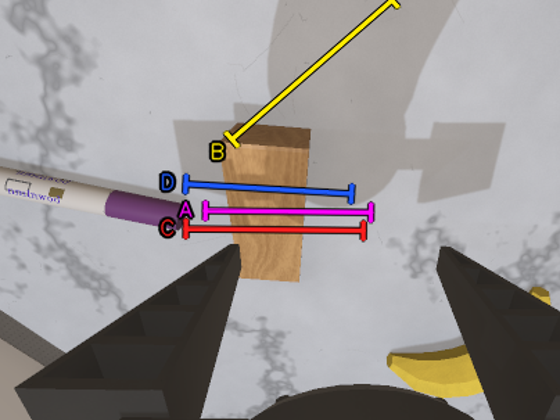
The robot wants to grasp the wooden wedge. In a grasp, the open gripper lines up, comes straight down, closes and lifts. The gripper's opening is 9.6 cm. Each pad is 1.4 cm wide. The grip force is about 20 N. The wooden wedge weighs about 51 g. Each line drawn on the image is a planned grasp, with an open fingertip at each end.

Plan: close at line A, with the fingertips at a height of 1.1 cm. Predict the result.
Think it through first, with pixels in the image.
Open fingertips: [205, 210] and [370, 212]
Way in: clear.
The fingers overlap it by 1.3 cm from their tips.
Width at the pads: 4.0 cm
Once gripped, the pads press on it head-on.
Weight: about 51 g
Center of mass: [269, 196], 1.0 cm horizontally from the middle of where it's gripped
The pads can hold that.
Answer: It's held firmly, and lifts cleanly.
